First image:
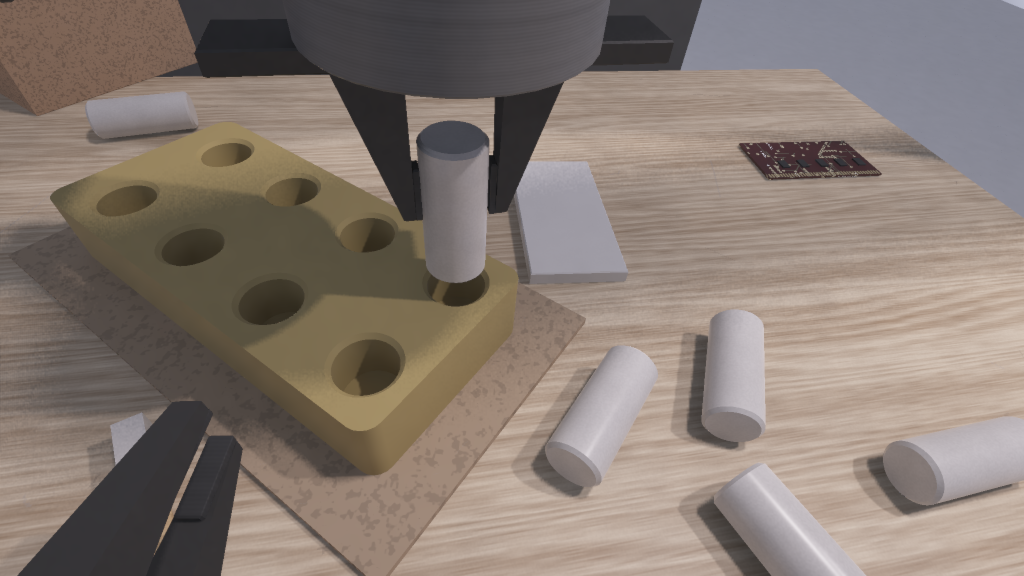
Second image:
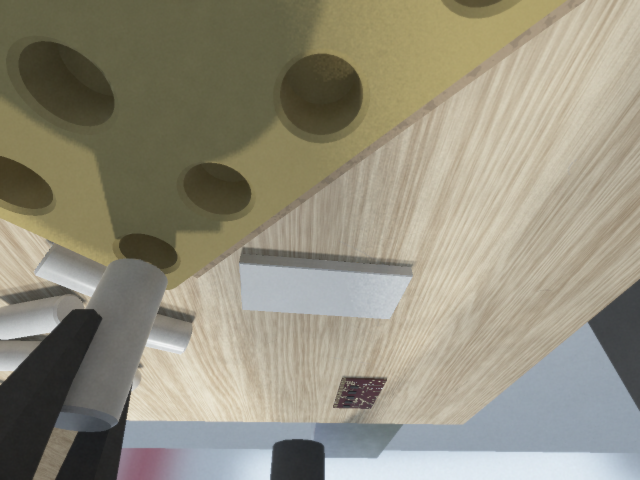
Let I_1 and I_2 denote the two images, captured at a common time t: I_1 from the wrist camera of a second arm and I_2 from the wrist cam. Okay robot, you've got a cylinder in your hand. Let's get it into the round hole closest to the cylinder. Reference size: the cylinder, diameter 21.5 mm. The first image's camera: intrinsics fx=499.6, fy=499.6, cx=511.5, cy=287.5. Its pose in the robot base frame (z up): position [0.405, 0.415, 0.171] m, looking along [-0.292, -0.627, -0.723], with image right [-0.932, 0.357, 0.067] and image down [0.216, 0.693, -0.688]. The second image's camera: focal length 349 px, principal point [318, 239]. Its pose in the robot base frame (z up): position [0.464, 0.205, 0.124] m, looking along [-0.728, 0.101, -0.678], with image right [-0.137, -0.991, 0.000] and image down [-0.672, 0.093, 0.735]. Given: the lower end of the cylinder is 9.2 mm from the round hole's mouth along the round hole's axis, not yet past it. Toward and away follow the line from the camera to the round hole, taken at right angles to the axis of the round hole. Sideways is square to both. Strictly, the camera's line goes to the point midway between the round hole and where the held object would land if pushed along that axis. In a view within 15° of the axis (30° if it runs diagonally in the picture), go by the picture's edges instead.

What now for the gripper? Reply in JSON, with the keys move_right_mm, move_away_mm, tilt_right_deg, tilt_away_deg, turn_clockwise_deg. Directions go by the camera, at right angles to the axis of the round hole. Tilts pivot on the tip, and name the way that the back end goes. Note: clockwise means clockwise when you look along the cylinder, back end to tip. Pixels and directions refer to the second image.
{"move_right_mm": 0.0, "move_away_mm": 0.0, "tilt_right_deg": 0, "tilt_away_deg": 0, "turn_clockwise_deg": 0}
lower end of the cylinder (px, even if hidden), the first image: [455, 264]
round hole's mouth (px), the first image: [456, 281]
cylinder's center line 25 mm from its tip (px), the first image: [454, 209]
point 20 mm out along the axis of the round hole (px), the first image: [455, 241]
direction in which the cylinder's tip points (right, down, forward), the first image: [-0.07, 0.69, 0.72]
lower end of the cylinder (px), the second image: [139, 274]
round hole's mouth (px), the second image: [147, 255]
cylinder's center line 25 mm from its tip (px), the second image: [112, 334]
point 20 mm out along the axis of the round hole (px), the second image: [128, 298]
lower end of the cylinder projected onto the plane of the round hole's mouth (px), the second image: [147, 255]
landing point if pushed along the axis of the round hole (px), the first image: [456, 281]
